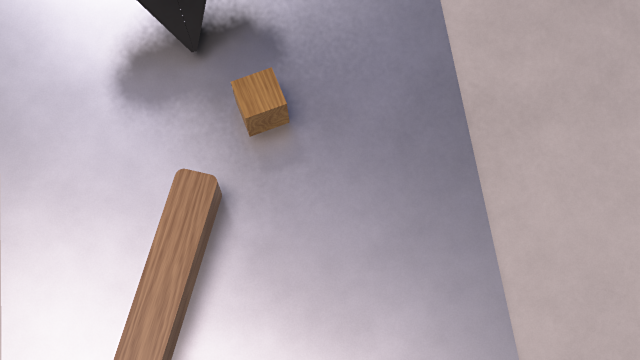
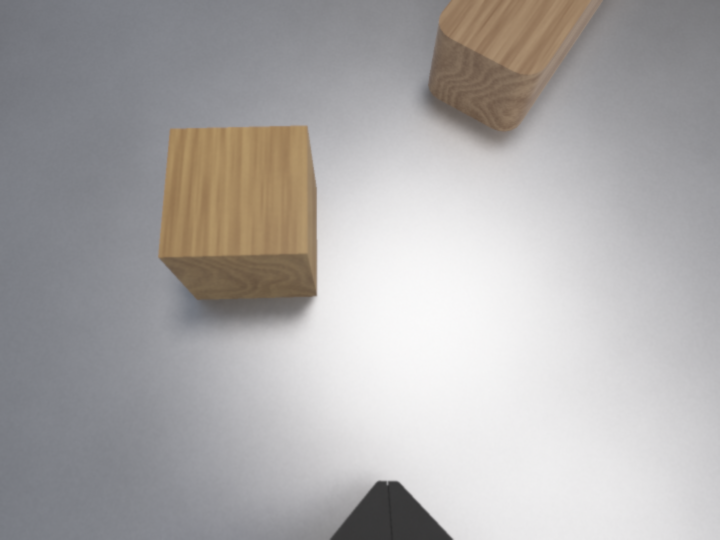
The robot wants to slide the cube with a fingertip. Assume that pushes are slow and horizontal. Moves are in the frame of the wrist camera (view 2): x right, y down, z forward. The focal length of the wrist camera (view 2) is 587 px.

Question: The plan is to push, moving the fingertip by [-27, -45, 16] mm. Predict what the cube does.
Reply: It slides along with almost no turn.

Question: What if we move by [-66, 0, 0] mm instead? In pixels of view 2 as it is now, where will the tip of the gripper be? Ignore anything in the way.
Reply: [66, 488]

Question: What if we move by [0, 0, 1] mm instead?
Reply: [387, 487]
